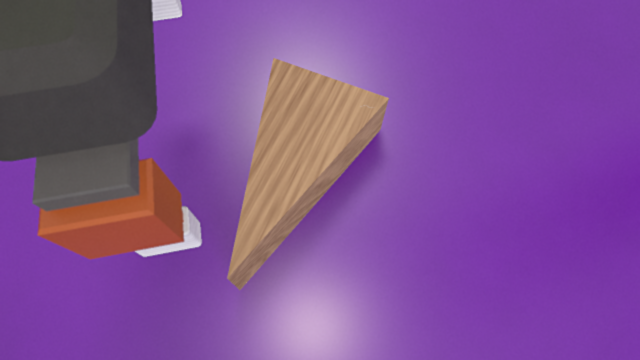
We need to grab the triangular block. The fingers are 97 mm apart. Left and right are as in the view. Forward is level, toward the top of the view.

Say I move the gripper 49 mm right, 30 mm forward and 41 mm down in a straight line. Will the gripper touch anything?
Yes
